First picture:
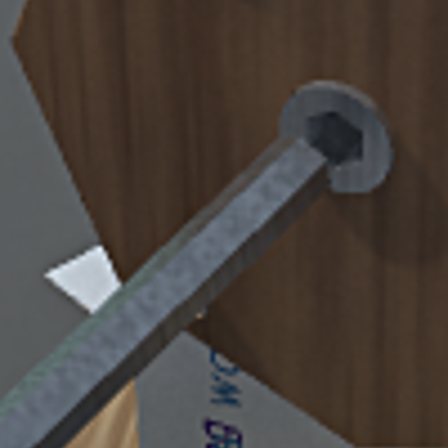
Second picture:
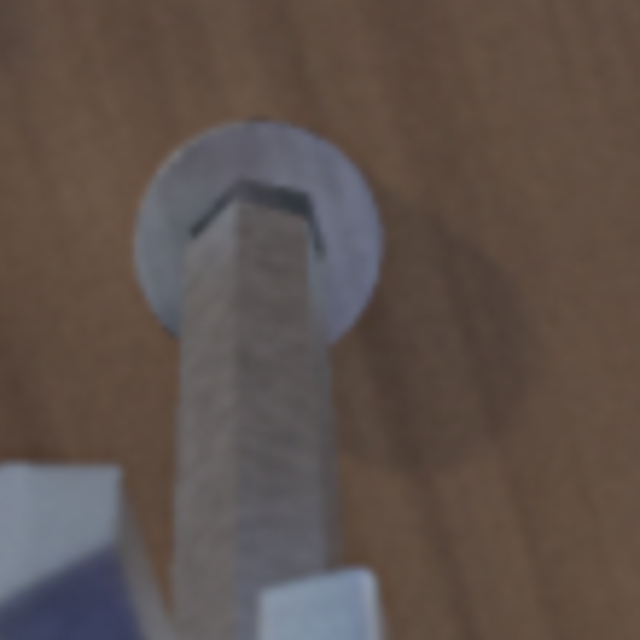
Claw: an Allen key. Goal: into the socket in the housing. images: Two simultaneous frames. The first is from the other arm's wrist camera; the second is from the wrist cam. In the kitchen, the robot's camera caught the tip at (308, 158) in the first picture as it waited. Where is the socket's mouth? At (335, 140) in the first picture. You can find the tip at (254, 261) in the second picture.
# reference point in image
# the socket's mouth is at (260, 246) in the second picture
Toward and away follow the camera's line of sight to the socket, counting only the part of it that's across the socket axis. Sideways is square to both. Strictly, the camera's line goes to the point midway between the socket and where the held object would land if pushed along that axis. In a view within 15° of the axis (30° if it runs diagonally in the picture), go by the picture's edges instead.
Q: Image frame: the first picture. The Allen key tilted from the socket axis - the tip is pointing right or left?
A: right
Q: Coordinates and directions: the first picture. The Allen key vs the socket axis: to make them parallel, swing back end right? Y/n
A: yes
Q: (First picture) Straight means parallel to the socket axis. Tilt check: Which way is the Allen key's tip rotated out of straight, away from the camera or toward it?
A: The tip is rotated 18.0° toward the camera.
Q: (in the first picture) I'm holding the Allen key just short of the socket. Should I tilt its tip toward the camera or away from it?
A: Away from the camera.
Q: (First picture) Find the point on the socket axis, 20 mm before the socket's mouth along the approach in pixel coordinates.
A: (237, 257)
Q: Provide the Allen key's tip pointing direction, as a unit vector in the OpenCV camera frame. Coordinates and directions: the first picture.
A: [0.63, -0.57, 0.53]
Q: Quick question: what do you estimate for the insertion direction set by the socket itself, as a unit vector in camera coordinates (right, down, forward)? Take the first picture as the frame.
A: [0.44, -0.47, 0.77]
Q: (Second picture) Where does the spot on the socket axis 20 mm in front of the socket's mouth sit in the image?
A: (347, 306)
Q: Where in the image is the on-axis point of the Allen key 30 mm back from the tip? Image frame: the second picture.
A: (259, 579)
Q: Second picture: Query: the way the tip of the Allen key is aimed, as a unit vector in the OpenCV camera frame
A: [0.00, -0.34, 0.94]
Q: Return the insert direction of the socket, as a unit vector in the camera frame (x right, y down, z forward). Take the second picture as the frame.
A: [-0.17, -0.07, 0.98]
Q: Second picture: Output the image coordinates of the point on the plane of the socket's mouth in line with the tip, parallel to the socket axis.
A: (240, 251)
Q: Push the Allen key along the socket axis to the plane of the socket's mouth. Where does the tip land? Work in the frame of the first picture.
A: (325, 137)
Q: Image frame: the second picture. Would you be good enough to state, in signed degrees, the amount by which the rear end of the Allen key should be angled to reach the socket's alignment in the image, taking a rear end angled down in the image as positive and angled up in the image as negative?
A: -15.9°
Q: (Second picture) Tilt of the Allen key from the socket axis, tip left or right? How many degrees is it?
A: right, 9.6 degrees
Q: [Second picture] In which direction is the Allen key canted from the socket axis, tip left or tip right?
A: right
